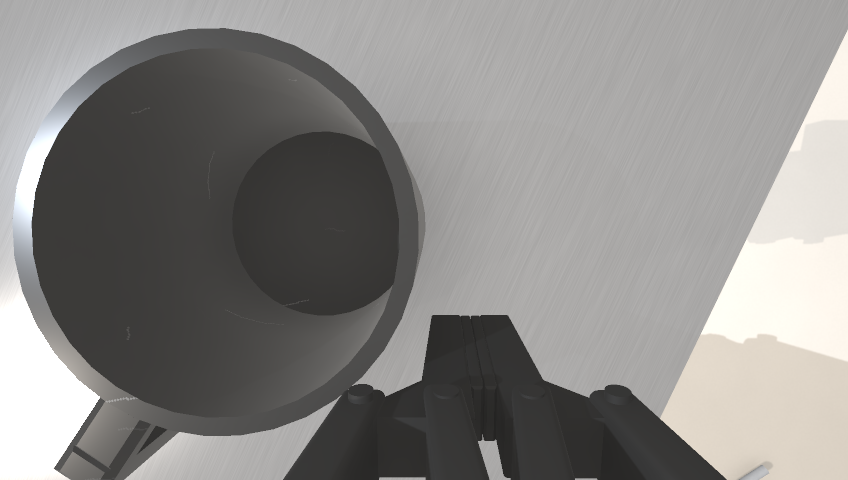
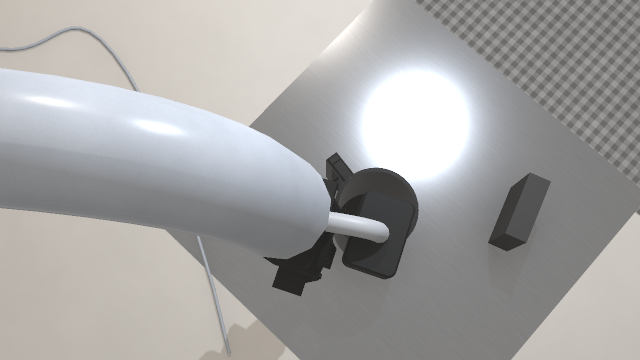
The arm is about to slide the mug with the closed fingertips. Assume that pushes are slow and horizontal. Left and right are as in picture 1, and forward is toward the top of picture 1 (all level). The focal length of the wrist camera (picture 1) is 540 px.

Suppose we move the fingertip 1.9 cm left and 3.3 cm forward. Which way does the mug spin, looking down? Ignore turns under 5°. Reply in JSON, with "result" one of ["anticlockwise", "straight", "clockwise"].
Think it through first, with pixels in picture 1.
The push goes from (469, 336) to (396, 212).
In picture 1, it goes mostly up.
The center of mass is at (282, 245). Projected to the push's height, it's at (269, 248).
The push's line passes right of the center of mass.
Pushing up, right of the center of mass, turns it counterclockwise.
Answer: {"result": "anticlockwise"}
